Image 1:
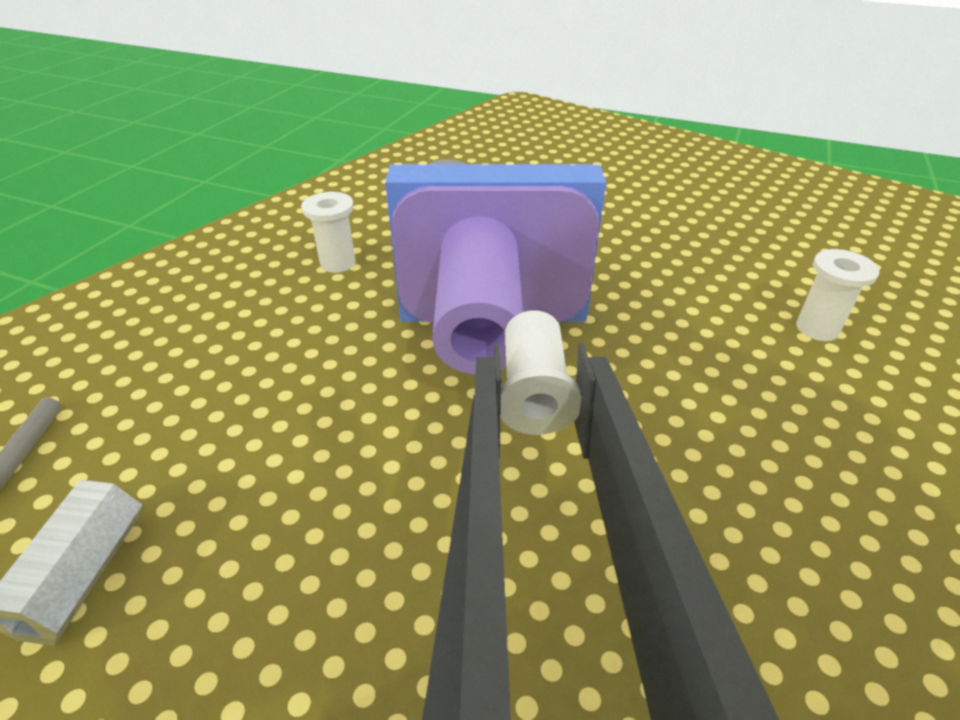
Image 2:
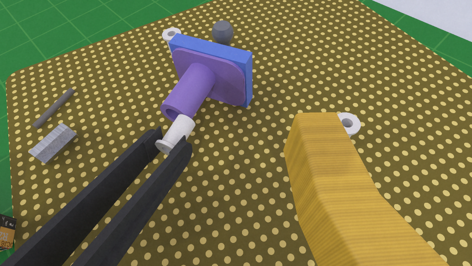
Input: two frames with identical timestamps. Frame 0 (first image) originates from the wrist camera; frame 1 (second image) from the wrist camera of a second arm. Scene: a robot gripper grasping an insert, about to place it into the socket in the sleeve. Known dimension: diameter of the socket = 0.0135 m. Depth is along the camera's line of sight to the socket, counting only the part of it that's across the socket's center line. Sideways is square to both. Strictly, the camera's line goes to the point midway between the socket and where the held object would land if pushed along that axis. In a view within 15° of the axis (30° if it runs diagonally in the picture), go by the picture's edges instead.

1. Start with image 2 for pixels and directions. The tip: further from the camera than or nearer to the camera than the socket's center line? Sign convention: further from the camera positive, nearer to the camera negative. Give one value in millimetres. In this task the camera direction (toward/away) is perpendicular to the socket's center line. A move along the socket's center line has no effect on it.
-10.2
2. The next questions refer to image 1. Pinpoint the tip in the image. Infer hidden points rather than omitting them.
(532, 332)
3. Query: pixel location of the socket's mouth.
(478, 340)
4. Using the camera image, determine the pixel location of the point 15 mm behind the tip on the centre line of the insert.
(536, 377)
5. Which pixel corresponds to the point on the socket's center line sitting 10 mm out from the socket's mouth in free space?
(478, 368)
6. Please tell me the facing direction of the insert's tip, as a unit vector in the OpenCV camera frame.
[0.00, -0.66, 0.76]
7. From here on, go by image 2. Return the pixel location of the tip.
(186, 120)
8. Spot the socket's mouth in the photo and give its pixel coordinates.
(174, 115)
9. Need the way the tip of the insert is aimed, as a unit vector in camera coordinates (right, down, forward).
[0.41, -0.79, 0.46]
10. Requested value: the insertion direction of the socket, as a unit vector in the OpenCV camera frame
[0.41, -0.79, 0.46]
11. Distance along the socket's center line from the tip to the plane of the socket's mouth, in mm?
2.9 mm
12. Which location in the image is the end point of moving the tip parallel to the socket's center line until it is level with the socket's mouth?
(189, 117)
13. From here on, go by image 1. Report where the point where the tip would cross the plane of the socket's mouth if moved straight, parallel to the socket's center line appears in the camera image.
(531, 325)
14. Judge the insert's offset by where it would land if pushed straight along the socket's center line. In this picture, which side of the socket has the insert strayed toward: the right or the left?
It has strayed toward the right.
